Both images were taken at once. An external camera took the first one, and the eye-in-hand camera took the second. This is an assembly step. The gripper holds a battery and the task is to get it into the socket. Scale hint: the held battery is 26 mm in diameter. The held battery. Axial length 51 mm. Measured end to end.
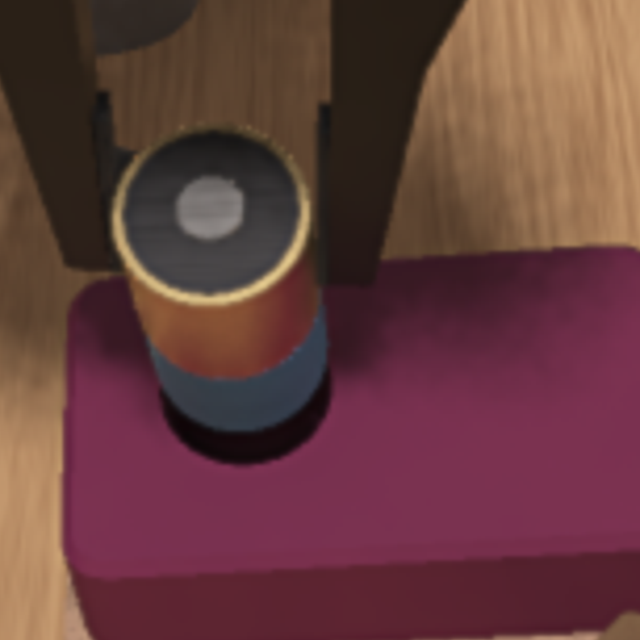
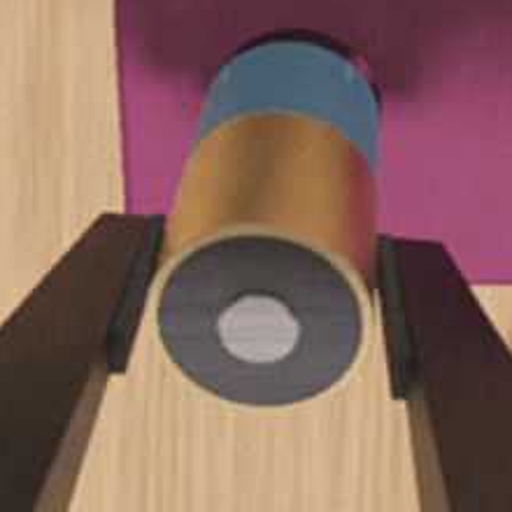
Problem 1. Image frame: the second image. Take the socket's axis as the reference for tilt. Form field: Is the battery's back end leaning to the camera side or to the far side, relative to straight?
The back end leans 11° to the far side.
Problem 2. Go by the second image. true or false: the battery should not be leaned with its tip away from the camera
false
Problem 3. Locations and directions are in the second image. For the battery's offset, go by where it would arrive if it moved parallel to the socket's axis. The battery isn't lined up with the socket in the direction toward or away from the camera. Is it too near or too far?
Too near
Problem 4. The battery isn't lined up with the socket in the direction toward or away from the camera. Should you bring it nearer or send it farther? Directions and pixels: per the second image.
Farther
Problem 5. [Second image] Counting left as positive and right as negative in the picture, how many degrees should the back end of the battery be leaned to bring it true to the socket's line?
3°
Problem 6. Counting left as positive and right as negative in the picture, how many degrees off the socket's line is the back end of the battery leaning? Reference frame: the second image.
-3°
